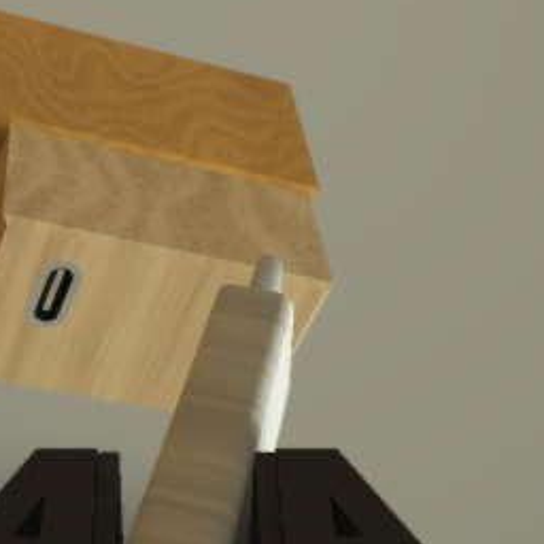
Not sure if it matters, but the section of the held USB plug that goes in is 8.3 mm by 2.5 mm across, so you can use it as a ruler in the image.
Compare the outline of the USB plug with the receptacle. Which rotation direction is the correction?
Clockwise
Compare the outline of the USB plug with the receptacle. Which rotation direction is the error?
Counterclockwise
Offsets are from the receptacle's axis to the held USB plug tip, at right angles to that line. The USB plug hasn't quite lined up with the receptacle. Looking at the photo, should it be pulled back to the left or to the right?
It should be pulled back to the left.
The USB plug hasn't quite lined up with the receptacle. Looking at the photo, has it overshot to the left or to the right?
It has overshot to the right.
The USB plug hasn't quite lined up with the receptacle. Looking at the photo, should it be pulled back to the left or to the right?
It should be pulled back to the left.
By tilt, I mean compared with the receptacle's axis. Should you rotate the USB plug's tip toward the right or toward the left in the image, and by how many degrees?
Toward the left, 19°
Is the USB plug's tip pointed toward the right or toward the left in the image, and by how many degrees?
Toward the right, 19°
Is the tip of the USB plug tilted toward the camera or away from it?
away
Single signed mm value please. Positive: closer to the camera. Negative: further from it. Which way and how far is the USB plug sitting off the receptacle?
13.5
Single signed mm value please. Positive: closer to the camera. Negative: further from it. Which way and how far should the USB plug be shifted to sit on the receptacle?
-13.5
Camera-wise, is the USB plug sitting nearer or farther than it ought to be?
nearer
